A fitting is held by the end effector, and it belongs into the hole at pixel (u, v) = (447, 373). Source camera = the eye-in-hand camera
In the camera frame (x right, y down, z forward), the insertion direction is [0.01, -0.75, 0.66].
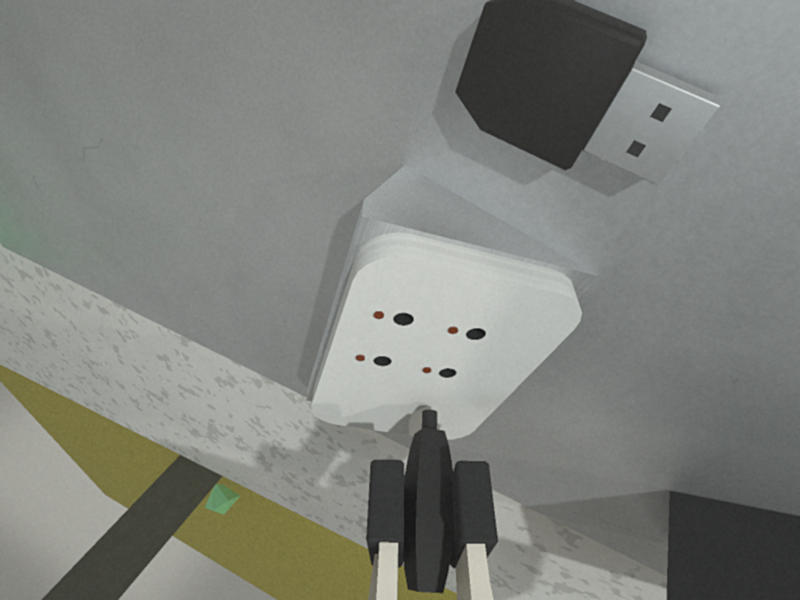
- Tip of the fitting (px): (429, 411)
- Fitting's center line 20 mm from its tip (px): (427, 504)
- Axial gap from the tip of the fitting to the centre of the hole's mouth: 2 mm
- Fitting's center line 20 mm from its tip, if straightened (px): (432, 500)
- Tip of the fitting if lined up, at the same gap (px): (448, 383)
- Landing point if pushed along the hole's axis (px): (429, 401)

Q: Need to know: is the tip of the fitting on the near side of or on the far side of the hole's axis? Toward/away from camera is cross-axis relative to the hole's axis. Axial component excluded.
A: Far side

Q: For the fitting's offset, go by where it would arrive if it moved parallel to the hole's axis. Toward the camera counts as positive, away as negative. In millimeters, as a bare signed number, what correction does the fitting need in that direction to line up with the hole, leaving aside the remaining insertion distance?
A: 12

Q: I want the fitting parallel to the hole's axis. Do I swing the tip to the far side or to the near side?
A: Far side

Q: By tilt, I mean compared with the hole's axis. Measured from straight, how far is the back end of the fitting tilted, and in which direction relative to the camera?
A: 11°, away from the camera

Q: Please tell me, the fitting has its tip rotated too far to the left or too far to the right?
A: Too far to the right.

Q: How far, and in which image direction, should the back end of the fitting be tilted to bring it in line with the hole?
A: 4° to the right

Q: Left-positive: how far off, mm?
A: 4 mm

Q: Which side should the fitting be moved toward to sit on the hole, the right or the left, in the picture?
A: right
